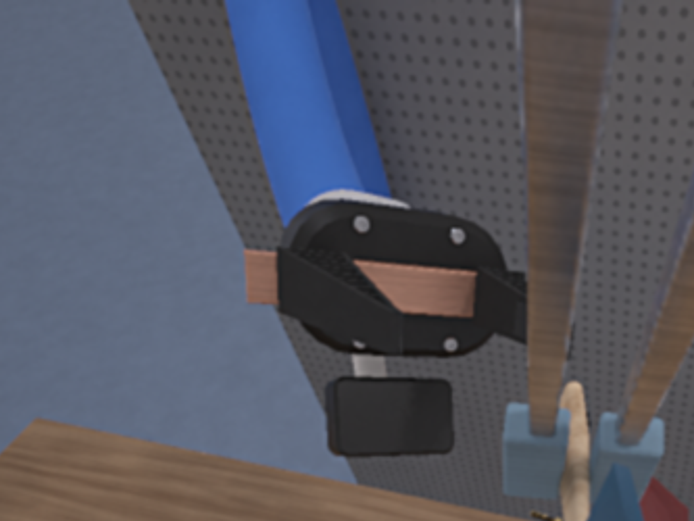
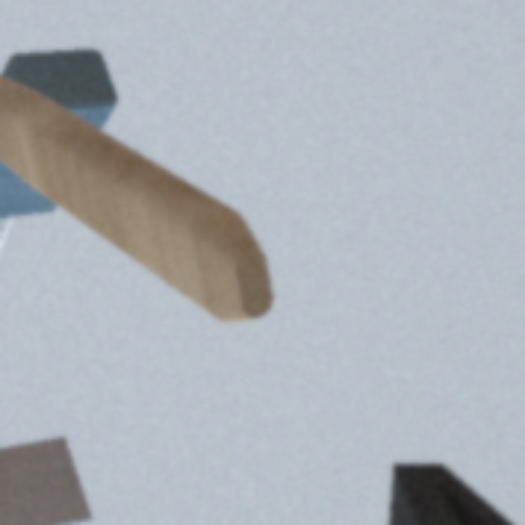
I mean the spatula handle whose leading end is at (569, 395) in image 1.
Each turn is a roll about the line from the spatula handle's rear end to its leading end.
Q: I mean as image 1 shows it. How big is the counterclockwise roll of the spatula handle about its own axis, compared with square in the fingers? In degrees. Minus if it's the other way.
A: -16

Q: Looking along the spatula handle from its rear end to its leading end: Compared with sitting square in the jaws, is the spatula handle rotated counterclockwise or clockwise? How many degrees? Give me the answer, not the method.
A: clockwise, 16°

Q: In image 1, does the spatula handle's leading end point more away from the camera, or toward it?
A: away
